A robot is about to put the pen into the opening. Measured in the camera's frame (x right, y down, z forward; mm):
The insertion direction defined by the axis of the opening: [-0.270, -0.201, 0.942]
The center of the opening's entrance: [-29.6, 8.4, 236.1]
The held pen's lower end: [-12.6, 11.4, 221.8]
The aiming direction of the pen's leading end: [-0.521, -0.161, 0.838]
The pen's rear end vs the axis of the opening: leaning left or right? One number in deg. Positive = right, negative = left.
16
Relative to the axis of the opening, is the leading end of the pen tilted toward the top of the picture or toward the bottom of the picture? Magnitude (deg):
down, 1°
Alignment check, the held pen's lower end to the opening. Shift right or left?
left
